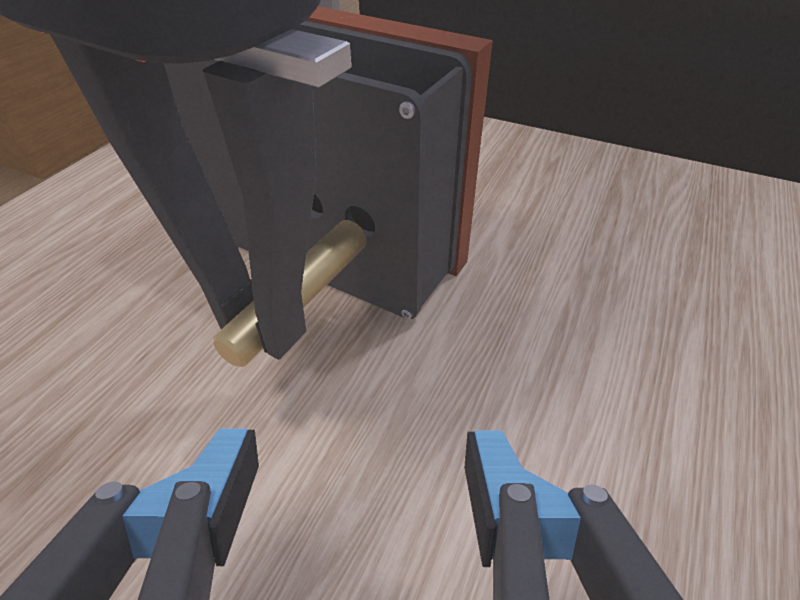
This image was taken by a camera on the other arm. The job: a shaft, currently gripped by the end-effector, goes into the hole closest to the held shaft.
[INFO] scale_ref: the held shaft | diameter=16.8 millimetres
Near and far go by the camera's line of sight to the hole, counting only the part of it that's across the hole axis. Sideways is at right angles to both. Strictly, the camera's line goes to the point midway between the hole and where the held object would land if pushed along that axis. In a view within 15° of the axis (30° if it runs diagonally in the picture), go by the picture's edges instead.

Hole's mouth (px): (359, 222)
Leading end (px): (354, 233)
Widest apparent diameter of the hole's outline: 37 px
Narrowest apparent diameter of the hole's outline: 23 px
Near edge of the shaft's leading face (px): (360, 227)
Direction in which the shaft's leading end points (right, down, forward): [0.51, -0.62, 0.59]
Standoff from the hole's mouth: 4.8 mm
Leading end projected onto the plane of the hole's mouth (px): (359, 227)
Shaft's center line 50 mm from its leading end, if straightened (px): (289, 296)
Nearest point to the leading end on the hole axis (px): (354, 227)
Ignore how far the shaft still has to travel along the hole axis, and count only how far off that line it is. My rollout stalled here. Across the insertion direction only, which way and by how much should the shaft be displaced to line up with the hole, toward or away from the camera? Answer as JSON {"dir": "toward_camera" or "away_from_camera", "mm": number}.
{"dir": "toward_camera", "mm": 3.3}
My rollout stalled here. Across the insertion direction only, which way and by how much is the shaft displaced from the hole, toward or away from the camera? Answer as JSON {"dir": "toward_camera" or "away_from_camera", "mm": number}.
{"dir": "away_from_camera", "mm": 3.3}
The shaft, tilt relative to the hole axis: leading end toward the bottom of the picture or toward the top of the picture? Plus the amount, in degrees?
Down, 0.6°
